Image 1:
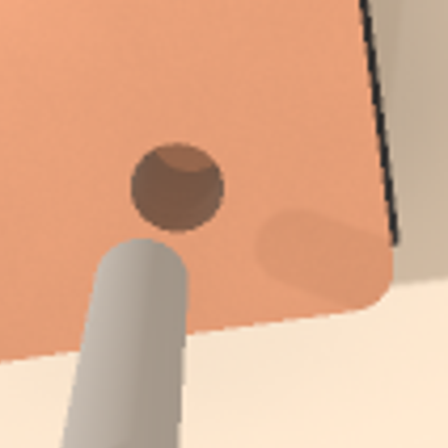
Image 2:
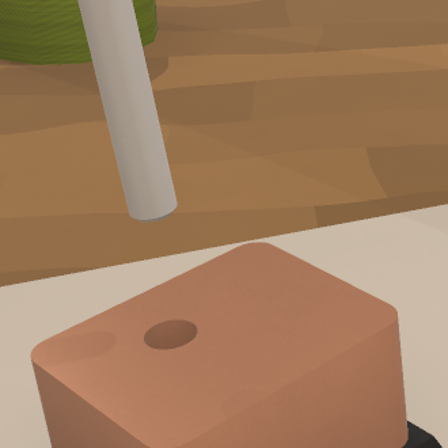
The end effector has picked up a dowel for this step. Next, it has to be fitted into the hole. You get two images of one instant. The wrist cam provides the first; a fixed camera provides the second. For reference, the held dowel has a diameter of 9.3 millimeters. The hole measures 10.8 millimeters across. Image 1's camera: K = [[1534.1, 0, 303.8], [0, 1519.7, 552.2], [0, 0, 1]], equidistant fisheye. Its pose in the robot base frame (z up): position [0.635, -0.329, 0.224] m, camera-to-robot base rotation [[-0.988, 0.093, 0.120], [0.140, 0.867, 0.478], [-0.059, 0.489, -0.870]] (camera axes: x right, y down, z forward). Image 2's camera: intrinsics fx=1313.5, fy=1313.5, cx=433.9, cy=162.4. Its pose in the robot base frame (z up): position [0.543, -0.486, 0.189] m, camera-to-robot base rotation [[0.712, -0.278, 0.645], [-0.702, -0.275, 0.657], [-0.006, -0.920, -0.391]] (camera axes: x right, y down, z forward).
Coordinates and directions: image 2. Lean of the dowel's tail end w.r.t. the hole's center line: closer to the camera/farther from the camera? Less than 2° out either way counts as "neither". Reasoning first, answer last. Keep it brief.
If it were straight, the dowel would be seen about 63° from end-on
It's seen about 66° from end-on
Its tail end leans 66 - 63 = 3° farther from the camera, so its tip points closer to the camera
Answer: Farther

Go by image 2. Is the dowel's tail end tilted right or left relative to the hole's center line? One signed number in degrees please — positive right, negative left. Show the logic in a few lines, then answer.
Tip at (154, 213)
30 mm back along its center line: (121, 70)
If it were straight, that would be at (129, 71)
The difference has a component of 8.0 px left
At about 5.53 px/mm, that's 8.0 / 5.53 = 1.4 mm
Its tail end leans asin(1.4 / 30) = 3° that way, so its tip points right
Answer: -3

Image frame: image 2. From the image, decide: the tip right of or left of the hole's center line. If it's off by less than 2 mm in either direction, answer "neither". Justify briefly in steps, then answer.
Tip at (154, 213), hole at (170, 334)
Gap along the axis ≈ 25.9 mm
Pushed straight in, it lands at (174, 325)
Its miss has a component of 4.9 px right
Scale that way ≈ 5.06 px/mm
Offset = 4.9 / 5.06 = 1.0 mm
Answer: neither

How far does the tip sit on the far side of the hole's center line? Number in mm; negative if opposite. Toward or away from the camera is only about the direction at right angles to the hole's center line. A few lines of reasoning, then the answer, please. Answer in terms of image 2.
Image 2: tip at (154, 213), hole at (170, 334)
Image 1: tip at (142, 277), hole at (177, 188)
Let g be the gap along the axis, d the offset away from image 2's camera, and s the offset to the right in image 2
s ≈ 1.0 mm
In image 2 it looks 23.5 mm out along the axis: 0.85 g + 0.53 d = 23.5
In image 1 it looks 9.6 mm out along the axis: 0.27 g + 0.96 d - 0.11 s = 9.6
Solving: g = 25.9 mm, d = 2.8 mm
Answer: 2.8
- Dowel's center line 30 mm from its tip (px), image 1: (124, 411)
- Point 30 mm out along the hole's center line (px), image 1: (158, 267)
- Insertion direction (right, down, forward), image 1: [-0.02, -0.48, 0.88]
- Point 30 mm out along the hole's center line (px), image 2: (147, 202)
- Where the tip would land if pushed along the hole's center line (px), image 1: (160, 208)

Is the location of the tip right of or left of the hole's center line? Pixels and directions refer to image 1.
Left

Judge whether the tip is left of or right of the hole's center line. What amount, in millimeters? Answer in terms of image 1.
Left, 1.3 mm
